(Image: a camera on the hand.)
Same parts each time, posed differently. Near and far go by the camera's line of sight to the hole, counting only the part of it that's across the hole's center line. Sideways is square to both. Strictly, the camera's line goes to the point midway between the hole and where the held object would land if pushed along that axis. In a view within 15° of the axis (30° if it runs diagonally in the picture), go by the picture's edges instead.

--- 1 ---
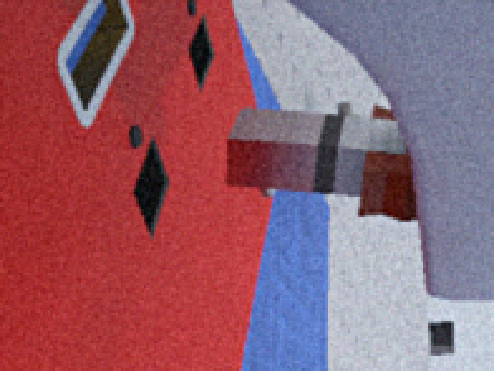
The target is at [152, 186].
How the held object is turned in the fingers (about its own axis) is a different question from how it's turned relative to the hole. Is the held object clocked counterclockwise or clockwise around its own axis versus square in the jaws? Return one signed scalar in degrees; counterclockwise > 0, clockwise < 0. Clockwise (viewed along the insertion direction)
-21

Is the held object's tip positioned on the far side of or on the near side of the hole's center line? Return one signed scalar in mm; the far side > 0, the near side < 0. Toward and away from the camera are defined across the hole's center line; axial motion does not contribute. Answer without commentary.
-2

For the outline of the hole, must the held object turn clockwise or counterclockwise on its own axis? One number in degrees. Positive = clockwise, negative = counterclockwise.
-13

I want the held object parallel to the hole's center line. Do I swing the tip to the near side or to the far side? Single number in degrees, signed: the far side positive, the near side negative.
7

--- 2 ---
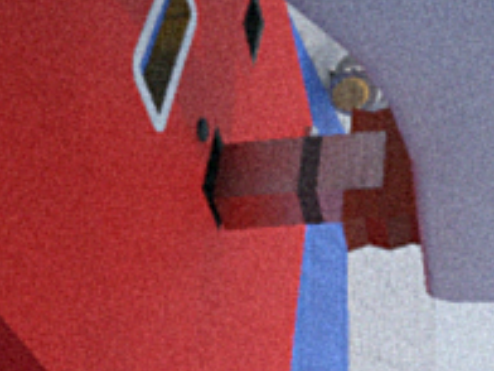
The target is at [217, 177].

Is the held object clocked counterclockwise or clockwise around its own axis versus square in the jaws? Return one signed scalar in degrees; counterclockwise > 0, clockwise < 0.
0

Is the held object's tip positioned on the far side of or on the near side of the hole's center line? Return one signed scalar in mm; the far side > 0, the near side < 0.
1

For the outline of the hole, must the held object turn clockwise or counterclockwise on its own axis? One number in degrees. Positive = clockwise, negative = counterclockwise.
2

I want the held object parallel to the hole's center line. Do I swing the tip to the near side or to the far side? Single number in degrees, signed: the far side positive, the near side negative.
0

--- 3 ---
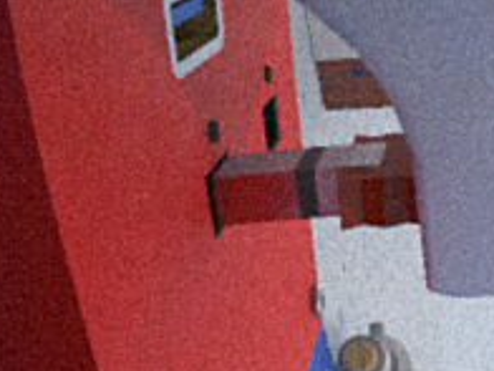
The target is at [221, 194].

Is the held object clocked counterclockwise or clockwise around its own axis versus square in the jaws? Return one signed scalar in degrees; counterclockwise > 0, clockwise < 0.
-30

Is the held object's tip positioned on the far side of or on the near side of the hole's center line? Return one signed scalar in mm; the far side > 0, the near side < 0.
0

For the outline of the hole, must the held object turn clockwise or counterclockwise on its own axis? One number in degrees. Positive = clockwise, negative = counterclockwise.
0

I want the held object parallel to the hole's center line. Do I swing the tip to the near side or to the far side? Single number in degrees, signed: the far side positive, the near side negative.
0

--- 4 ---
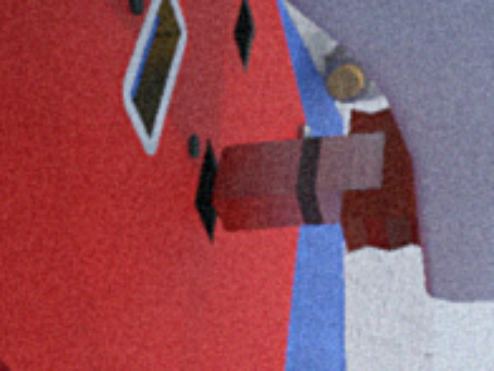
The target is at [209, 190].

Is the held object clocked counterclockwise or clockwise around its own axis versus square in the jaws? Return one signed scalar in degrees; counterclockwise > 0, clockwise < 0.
0

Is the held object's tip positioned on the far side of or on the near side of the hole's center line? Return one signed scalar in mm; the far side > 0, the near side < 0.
0

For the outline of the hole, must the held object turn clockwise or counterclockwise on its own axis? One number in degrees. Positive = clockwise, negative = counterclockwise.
0

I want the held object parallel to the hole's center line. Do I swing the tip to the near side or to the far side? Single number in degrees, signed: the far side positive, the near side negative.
0

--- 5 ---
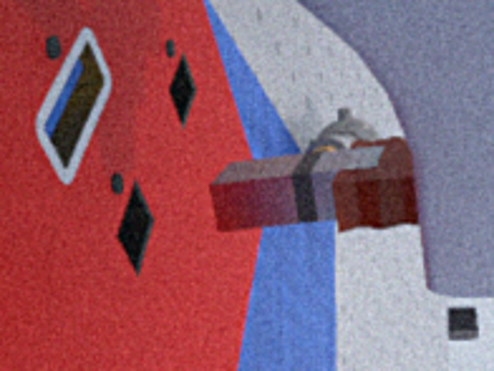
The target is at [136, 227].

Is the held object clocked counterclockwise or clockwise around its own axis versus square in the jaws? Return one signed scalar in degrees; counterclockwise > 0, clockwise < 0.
-31

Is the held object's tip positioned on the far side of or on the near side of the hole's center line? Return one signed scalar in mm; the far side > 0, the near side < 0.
-4

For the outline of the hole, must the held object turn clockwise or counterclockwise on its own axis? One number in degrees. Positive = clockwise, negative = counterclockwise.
-24

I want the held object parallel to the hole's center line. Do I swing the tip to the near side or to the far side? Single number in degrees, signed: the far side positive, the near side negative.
0

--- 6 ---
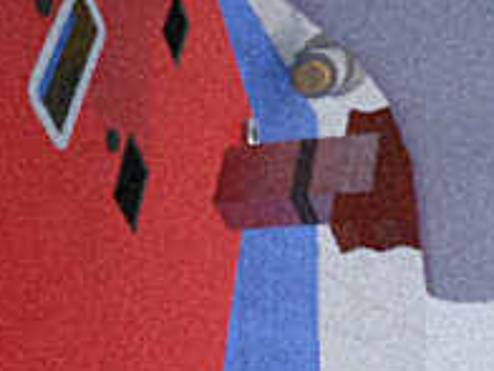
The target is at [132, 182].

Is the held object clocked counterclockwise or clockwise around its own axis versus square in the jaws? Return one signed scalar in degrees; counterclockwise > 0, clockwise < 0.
4

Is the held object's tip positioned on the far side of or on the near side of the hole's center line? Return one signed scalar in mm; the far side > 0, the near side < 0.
2

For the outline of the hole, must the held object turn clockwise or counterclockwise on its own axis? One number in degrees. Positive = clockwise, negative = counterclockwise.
4

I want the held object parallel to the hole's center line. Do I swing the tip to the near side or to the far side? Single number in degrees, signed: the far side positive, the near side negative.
-7

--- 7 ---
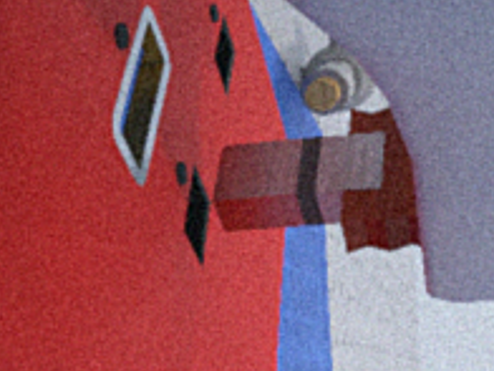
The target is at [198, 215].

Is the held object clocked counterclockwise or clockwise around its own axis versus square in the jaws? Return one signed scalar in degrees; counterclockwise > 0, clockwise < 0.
0

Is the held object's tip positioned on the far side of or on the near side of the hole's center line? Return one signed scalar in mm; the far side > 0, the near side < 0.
-1

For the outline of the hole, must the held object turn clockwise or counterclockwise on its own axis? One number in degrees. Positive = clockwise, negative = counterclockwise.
0

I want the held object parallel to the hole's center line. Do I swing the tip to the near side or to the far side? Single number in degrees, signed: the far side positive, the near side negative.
-1

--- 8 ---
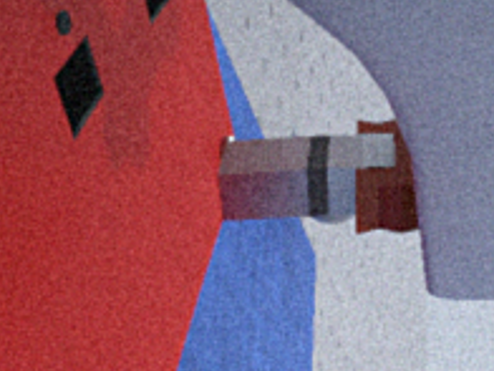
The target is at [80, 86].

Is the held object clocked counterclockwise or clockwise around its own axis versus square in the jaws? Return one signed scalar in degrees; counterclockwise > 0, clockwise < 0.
-21

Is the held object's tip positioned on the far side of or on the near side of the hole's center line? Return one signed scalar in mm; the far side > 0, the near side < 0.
5

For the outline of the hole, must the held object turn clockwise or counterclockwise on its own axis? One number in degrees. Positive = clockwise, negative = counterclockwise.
-5

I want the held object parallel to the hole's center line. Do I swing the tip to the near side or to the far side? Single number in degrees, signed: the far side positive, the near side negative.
7
